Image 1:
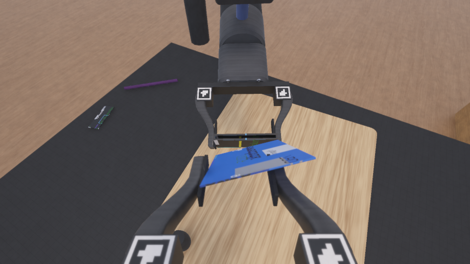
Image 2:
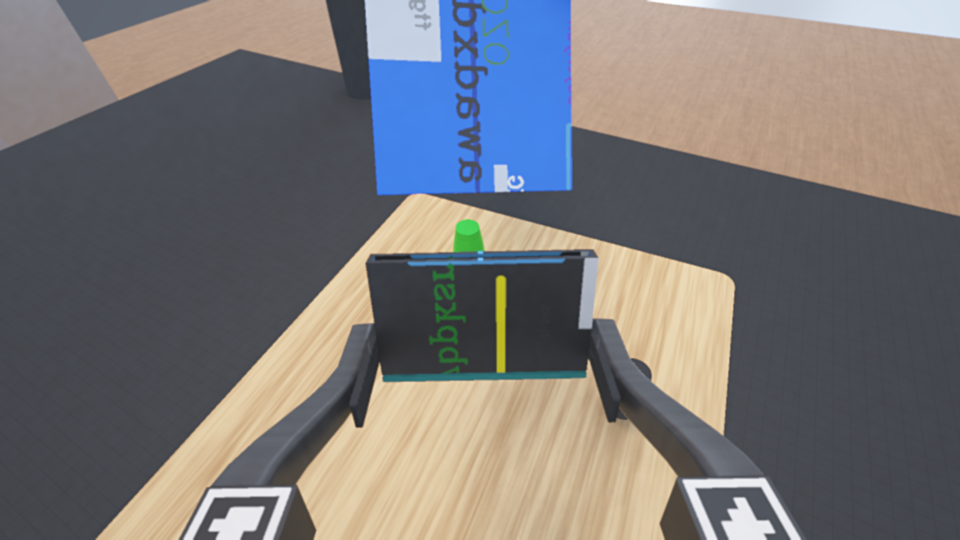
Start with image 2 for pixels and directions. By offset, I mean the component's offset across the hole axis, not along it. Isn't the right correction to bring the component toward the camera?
Yes

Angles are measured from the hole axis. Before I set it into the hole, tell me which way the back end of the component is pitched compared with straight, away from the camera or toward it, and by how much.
Away from the camera by 18°

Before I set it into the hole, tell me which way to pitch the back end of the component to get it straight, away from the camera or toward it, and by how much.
Toward the camera by 18°

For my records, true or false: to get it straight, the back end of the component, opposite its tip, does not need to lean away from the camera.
True
